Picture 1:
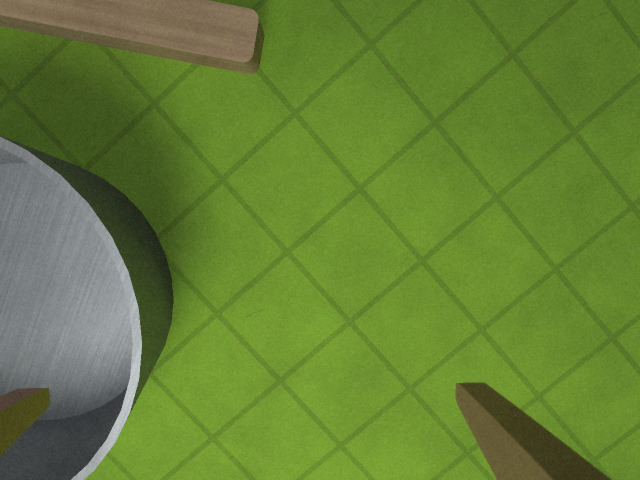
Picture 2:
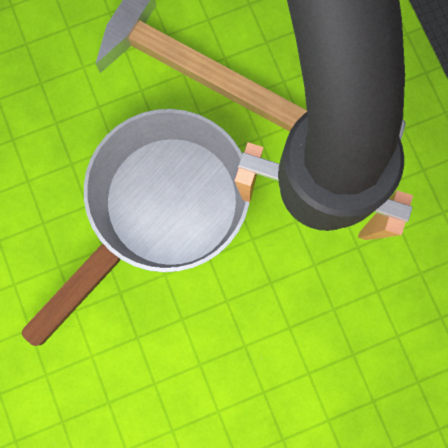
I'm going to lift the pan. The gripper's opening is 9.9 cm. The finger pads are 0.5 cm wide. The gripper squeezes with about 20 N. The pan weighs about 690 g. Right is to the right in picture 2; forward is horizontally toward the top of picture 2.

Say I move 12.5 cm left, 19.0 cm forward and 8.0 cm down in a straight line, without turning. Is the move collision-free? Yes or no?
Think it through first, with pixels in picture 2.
Path of the gripper's tip: (304, 217) to (172, 53)
Height above the table: 11.7 cm to 3.7 cm
Nothing is in the way.
Answer: Yes
